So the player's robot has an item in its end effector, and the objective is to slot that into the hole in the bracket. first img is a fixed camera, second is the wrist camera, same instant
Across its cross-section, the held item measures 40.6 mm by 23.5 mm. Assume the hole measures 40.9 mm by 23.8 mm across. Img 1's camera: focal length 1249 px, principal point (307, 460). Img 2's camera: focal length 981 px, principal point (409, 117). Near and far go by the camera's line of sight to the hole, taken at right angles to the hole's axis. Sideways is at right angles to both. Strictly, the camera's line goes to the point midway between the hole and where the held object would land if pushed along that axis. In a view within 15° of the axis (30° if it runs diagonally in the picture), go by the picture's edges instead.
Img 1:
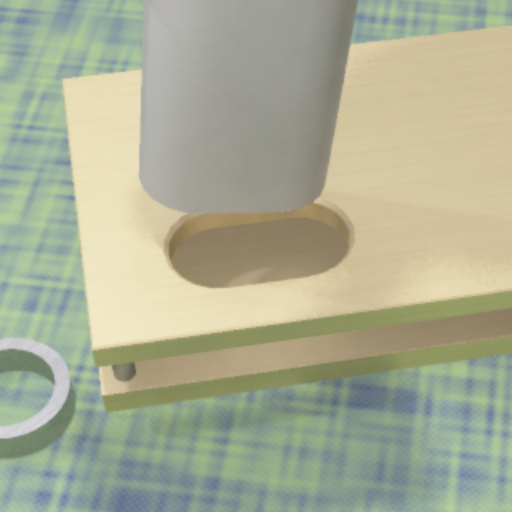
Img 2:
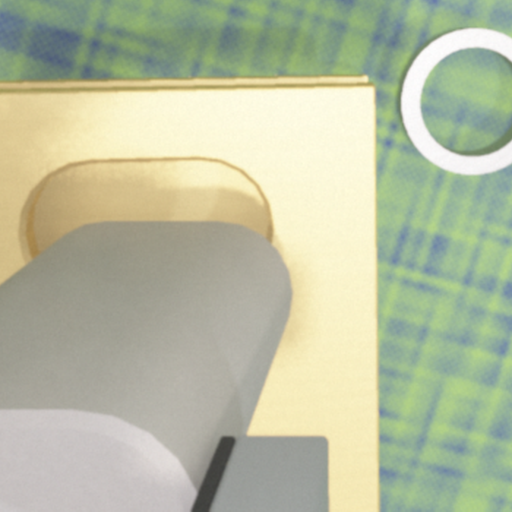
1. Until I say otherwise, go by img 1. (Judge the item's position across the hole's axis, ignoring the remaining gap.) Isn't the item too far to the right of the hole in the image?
No

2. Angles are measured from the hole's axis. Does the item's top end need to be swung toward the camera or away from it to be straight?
The top end needs to be swung toward the camera.

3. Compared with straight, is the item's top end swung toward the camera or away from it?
The top end is swung away from the camera.

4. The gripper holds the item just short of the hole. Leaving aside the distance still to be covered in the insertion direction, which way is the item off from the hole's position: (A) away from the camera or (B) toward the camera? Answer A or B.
A

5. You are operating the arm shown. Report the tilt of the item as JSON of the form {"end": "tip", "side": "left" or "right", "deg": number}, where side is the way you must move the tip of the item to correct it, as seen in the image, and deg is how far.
{"end": "tip", "side": "right", "deg": 8}

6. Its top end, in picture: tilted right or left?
right

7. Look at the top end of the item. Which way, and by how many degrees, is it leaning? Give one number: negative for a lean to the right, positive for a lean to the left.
-8°
